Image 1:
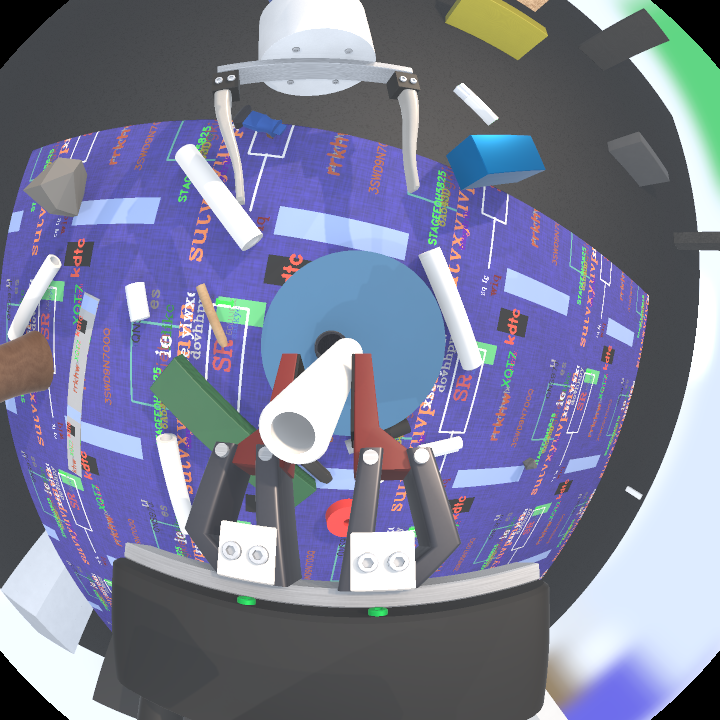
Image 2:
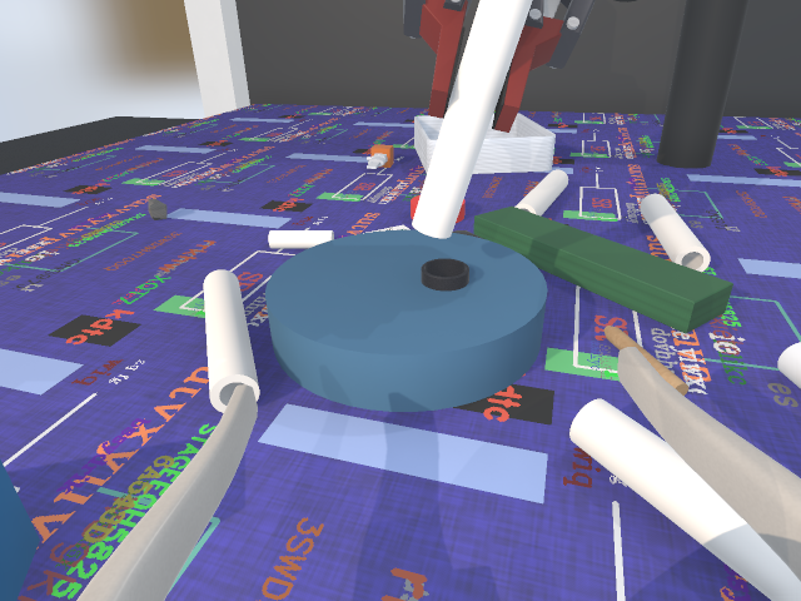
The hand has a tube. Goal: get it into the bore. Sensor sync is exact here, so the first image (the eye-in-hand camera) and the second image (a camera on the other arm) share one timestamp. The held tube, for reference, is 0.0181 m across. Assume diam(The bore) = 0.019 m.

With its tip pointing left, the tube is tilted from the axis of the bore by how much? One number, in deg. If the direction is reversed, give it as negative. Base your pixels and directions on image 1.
-16.6
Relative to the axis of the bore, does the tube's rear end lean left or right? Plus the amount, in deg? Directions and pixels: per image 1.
Left, 16.6 degrees
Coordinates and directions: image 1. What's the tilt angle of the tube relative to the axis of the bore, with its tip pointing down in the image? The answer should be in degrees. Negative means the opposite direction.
-0.6
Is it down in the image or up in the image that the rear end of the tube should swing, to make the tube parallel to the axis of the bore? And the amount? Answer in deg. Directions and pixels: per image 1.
Up, 0.6 degrees
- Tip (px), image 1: (346, 353)
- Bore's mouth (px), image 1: (332, 348)
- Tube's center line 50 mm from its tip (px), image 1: (330, 377)
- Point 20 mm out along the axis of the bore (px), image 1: (336, 354)
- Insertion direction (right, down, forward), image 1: [-0.20, -0.20, 0.96]
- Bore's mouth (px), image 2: (445, 267)
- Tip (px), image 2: (431, 229)
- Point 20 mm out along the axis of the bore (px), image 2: (446, 226)
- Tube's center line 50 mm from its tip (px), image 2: (468, 115)
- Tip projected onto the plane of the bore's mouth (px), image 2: (431, 267)
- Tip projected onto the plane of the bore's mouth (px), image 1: (342, 348)
